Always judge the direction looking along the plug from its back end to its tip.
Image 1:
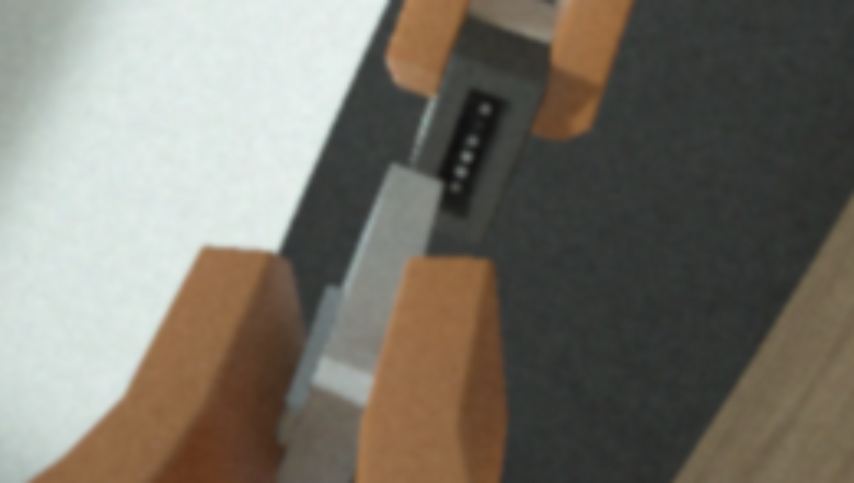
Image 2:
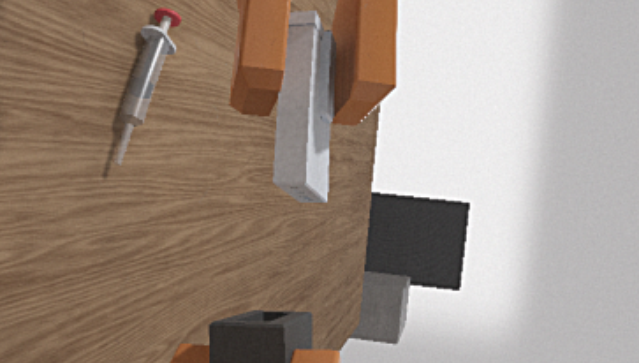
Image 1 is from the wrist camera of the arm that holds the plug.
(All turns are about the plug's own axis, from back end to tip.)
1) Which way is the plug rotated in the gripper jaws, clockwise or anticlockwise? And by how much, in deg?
clockwise, 24 degrees
